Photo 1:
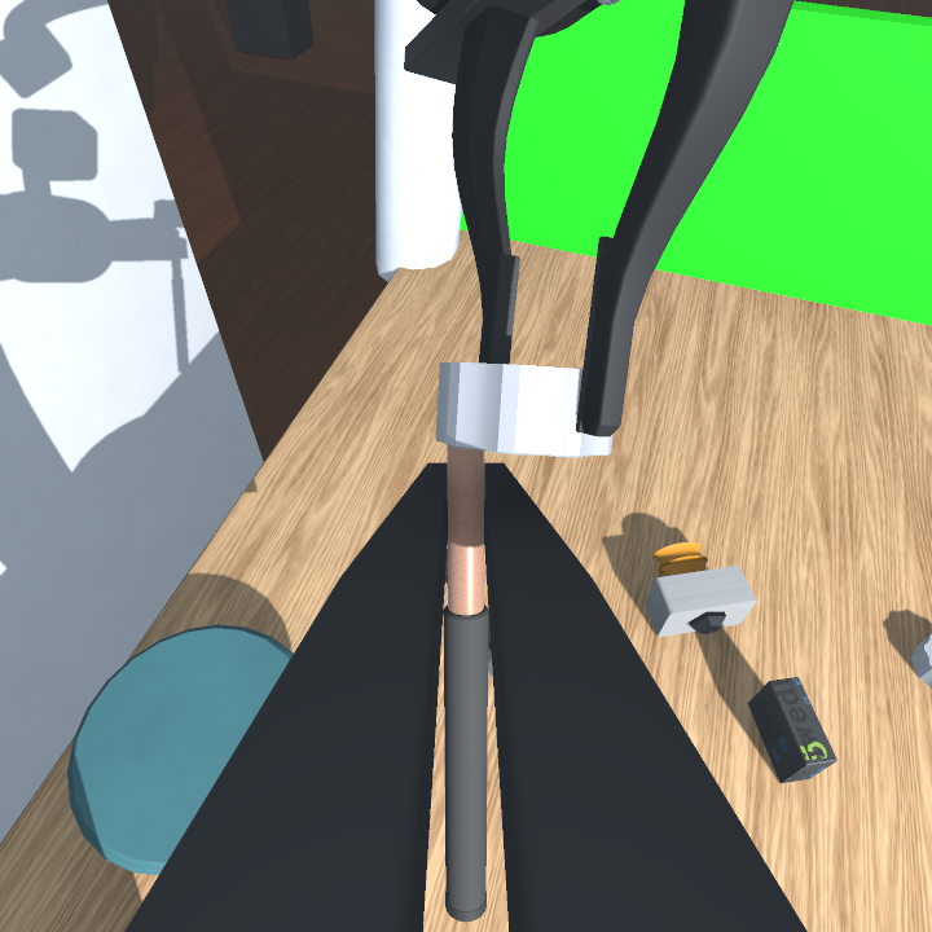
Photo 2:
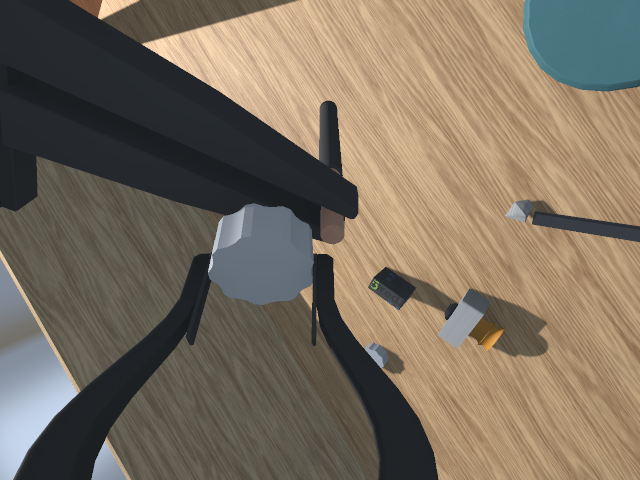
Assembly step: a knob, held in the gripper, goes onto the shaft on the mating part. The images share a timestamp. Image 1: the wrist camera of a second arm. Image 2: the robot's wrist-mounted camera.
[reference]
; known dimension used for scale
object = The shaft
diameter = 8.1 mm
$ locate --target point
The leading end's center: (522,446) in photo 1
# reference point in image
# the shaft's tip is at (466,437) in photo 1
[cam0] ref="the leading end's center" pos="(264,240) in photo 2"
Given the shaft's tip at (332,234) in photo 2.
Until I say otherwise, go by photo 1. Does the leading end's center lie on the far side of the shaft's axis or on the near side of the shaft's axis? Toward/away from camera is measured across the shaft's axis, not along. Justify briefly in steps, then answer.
Photo 1: leading end at (522,446), shaft at (466,437)
Photo 2: leading end at (264,240), shaft at (332,234)
Let g be the gap along the axis, d the offset away from photo 1's camera, and s the offset to the right in photo 1
s ≈ 11.3 mm
In photo 1 it looks -1.7 mm out along the axis: 0.98 g + 0.18 d - 0.01 s = -1.7
In photo 2 it looks -22.6 mm across the axis (right is positive): 0.86 d - 0.51 s = -22.6
Solving: g = 2.0 mm, d = -19.6 mm
Final answer: near side
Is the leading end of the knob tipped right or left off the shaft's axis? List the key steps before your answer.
Leading end at (522,446)
10 mm back along its center line: (526,392)
If it were straight, that would be at (523,392)
The difference has a component of 3.2 px right
At about 5.49 px/mm, that's 3.2 / 5.49 = 0.6 mm
Its back end leans asin(0.6 / 10) = 3° that way, so its leading end points left
Final answer: left
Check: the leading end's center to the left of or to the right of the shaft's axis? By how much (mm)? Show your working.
Leading end at (522,446), shaft at (466,437)
Gap along the axis ≈ 2.0 mm
Pushed straight on, it lands at (522,457)
Its miss has a component of 56.3 px right
Scale that way ≈ 4.99 px/mm
Offset = 56.3 / 4.99 = 11.3 mm
Final answer: right, 11.3 mm
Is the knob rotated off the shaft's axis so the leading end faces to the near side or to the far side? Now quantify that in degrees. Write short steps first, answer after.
If it were straight, the knob would be seen about 79° from end-on
It's seen about 85° from end-on
Its back end leans 85 - 79 = 6° to the far side, so its leading end points to the near side
Final answer: near side, 6°
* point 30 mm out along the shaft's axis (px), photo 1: (466,293)
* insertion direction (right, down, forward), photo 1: [0.00, 0.97, 0.22]
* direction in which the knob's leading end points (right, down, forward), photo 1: [-0.06, 0.99, 0.12]
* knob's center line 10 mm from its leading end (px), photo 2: (263,263)
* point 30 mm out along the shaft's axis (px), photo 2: (334,303)
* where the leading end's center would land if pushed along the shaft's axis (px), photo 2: (265,236)
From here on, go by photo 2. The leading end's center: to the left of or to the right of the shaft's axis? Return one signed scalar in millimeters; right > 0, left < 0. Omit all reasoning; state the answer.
-22.3
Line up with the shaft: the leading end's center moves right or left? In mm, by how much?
right, 22.3 mm
